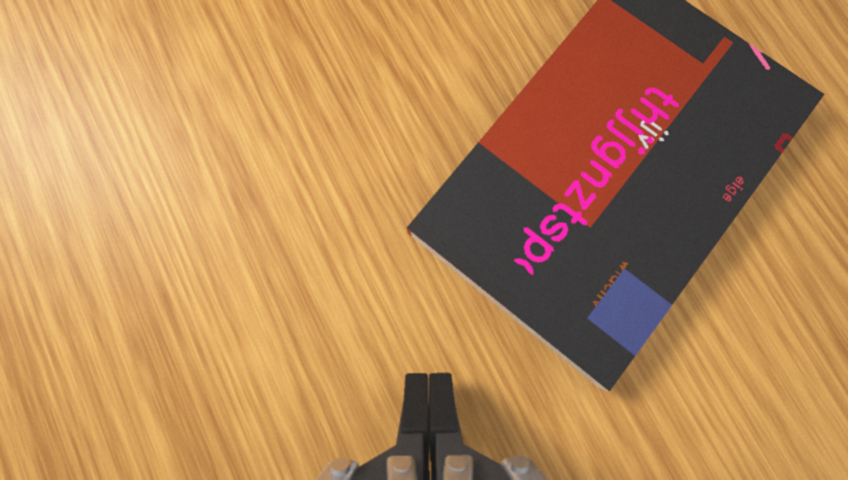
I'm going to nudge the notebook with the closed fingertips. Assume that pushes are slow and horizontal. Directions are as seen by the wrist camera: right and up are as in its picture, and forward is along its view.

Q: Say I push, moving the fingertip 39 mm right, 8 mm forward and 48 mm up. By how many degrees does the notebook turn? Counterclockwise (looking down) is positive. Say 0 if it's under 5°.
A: 0

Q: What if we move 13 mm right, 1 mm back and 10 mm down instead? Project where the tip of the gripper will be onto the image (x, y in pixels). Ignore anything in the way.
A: (467, 431)
